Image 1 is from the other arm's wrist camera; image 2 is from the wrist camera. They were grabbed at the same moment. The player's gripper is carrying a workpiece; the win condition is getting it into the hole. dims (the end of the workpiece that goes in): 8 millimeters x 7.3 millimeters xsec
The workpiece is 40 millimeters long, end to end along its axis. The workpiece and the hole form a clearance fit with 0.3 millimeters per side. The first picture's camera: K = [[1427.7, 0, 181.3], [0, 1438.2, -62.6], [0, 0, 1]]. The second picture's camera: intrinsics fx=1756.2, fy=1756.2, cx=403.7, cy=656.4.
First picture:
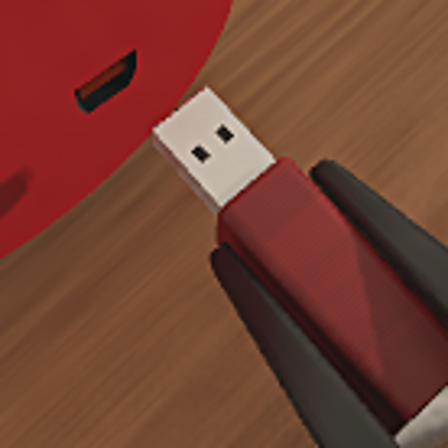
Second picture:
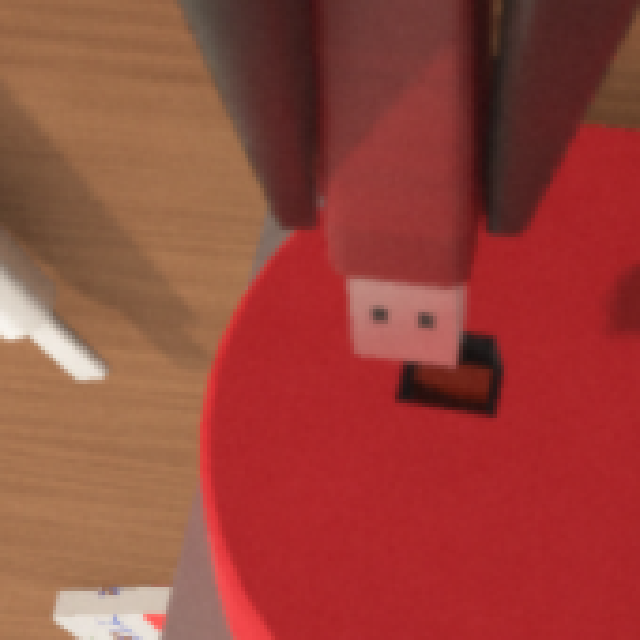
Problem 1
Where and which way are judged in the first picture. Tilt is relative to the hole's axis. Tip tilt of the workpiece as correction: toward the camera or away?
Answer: As correction, the tip should be tilted 4° away from the camera.
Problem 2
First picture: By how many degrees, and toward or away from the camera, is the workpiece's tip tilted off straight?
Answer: 4 degrees, toward the camera.
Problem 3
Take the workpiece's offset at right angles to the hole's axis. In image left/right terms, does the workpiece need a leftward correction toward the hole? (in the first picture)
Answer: Yes
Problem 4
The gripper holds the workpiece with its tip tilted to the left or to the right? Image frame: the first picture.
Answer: The tip is tilted to the left.
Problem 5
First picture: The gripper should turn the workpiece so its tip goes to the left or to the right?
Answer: So the tip goes to the right.
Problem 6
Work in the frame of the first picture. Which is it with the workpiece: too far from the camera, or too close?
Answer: Too close to the camera, 1.4 mm.
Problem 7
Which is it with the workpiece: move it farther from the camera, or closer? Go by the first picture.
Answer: Move it farther from the camera, 1.4 mm.
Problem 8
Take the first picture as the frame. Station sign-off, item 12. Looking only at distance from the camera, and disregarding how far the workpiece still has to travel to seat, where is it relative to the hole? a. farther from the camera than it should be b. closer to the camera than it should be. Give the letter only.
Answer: b
